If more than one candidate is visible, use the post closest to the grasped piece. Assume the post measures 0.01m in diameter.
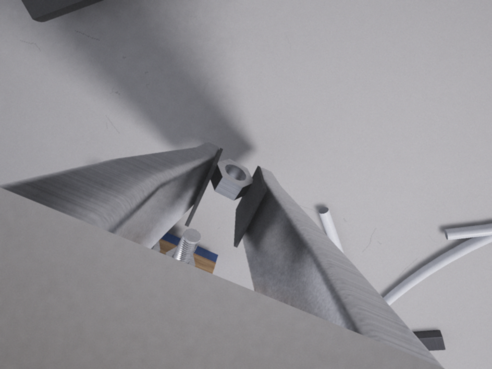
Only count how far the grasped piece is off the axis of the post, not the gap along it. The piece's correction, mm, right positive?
-4.0 mm
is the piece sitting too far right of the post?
yes
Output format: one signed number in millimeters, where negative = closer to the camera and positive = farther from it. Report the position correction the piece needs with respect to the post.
2.0
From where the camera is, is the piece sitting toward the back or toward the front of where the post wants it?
front
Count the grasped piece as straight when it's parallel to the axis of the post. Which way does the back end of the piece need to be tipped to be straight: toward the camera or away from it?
The back end needs to be tipped toward the camera.
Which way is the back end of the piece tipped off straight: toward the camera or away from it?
The back end is tipped away from the camera.
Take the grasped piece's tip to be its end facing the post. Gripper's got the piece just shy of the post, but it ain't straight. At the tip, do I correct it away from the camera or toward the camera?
Away
